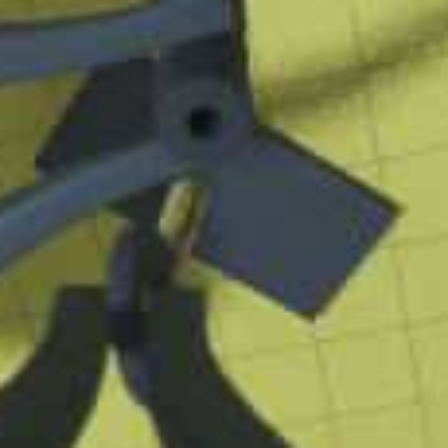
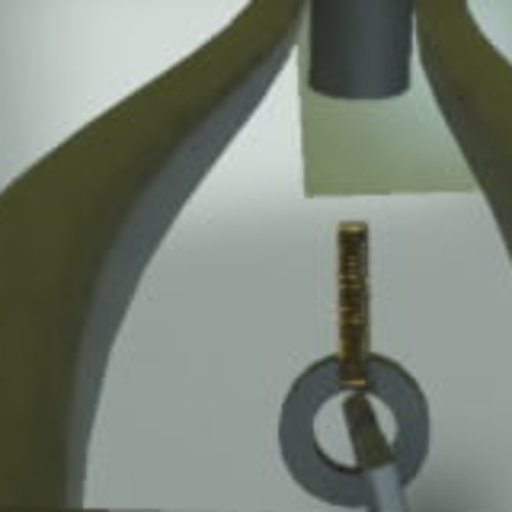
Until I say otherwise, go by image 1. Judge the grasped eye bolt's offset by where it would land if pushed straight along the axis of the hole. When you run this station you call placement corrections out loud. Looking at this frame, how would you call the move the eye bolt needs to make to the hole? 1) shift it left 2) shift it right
2
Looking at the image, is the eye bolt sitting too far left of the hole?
Yes
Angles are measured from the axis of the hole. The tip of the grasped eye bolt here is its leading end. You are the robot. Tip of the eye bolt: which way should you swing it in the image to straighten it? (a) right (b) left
b
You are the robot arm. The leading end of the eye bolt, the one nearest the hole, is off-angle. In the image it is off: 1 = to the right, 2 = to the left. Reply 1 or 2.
1
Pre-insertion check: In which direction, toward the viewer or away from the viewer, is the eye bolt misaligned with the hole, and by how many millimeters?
Away from the viewer, 0.7 mm
